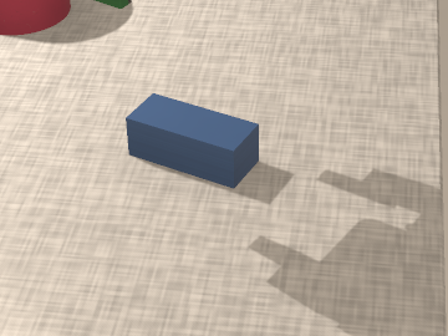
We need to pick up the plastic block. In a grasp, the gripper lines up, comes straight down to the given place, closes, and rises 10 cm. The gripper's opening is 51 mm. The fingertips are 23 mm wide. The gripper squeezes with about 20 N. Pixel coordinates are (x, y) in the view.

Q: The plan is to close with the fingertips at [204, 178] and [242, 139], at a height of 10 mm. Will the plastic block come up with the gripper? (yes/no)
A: yes
